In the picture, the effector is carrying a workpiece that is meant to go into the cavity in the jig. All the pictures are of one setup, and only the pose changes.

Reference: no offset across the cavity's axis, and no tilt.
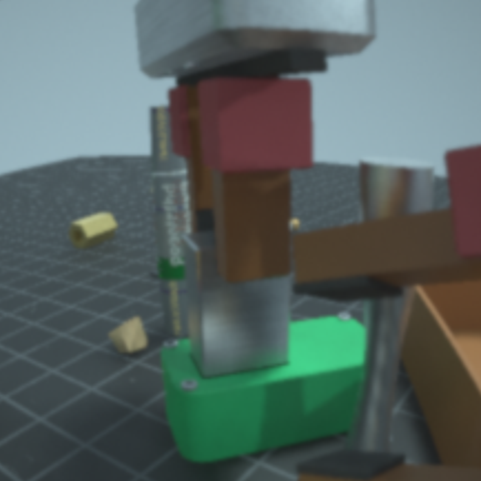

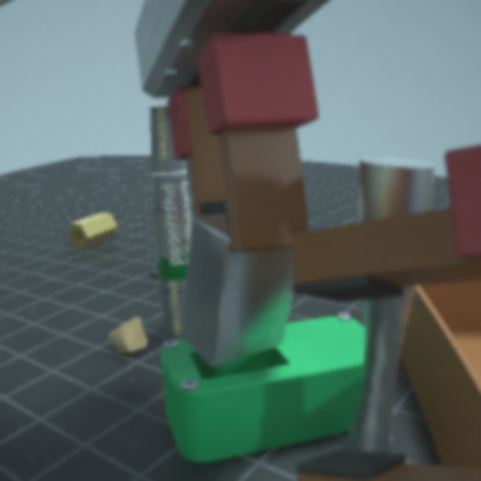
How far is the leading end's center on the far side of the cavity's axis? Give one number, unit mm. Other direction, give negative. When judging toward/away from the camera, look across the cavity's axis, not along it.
+0.4

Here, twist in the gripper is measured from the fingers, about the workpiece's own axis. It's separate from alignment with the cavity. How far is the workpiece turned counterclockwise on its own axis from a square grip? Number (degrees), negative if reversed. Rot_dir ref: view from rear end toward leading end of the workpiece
+21.6

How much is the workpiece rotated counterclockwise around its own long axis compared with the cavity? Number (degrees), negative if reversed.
+19.4

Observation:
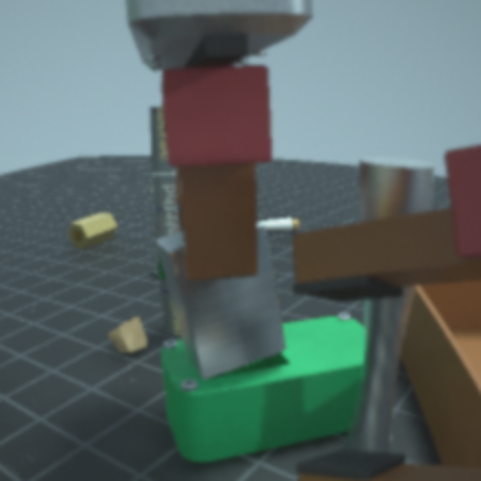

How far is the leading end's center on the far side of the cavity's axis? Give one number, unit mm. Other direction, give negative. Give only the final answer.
-4.3

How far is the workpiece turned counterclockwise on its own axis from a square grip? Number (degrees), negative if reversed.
+13.3

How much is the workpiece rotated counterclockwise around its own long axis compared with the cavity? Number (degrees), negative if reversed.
+3.1

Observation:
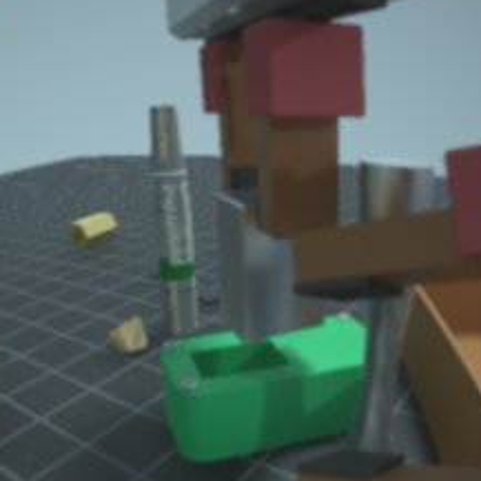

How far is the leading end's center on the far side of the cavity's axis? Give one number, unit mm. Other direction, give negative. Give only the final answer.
-1.3

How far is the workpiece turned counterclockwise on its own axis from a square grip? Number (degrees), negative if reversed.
+6.2

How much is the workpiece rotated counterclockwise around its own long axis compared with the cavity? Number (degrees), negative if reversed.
+6.2

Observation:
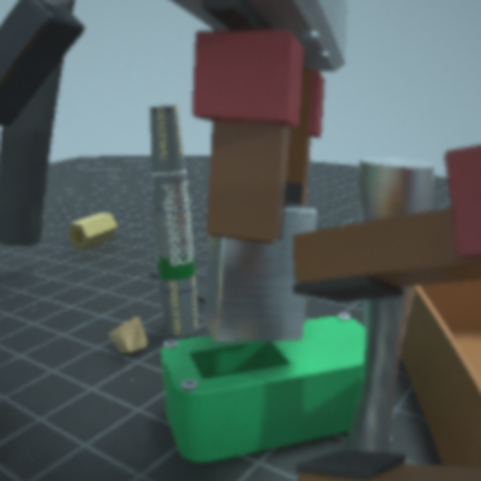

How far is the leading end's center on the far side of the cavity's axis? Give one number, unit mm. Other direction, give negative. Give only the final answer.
+1.3

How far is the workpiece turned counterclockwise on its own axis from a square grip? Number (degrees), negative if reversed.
+30.9

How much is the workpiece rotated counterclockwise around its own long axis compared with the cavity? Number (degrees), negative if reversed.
-3.3

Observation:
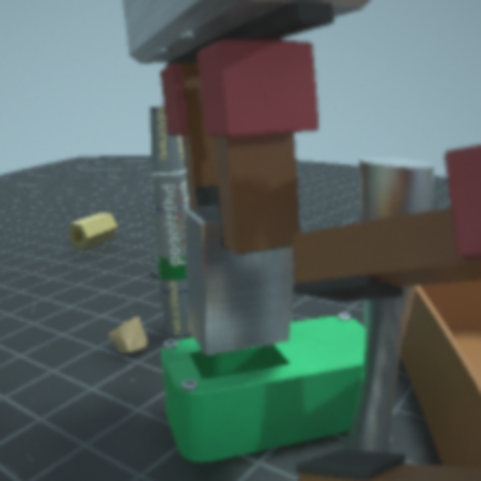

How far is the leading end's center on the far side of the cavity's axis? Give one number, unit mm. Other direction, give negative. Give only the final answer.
-0.1

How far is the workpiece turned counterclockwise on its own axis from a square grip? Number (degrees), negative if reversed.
-0.4

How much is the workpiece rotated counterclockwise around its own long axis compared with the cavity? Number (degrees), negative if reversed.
+2.6

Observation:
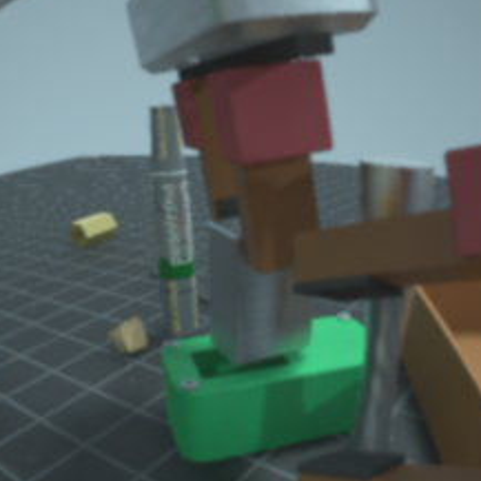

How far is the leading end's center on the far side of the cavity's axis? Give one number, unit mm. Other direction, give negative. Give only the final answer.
+3.1

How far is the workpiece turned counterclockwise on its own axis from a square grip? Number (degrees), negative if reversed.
+10.6

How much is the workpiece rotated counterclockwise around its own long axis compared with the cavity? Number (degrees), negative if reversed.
+10.6

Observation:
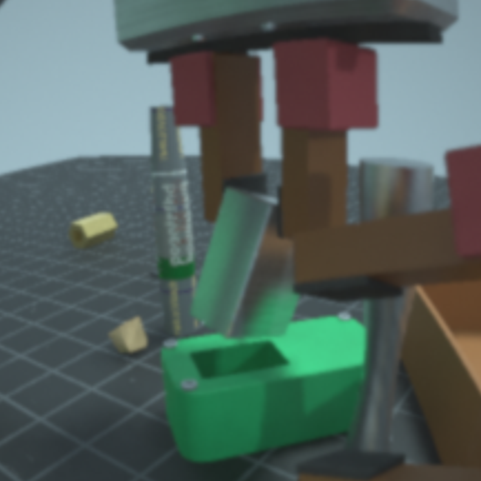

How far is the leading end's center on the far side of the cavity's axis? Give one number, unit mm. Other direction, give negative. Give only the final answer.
0.0

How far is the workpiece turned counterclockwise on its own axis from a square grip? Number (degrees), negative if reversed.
+1.4

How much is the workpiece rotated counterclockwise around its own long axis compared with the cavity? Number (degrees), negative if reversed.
+27.1
